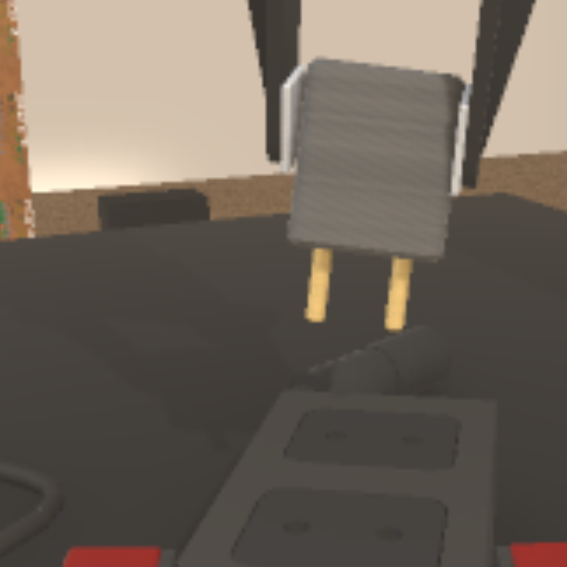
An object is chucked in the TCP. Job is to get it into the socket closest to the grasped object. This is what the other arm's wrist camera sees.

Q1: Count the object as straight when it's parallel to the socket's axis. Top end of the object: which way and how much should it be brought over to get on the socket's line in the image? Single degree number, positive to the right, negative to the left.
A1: -8°
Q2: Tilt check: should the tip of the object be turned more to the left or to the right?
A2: right
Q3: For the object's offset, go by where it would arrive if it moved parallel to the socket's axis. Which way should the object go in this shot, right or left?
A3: It should go right.
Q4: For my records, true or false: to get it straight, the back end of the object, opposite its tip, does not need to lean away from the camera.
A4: True
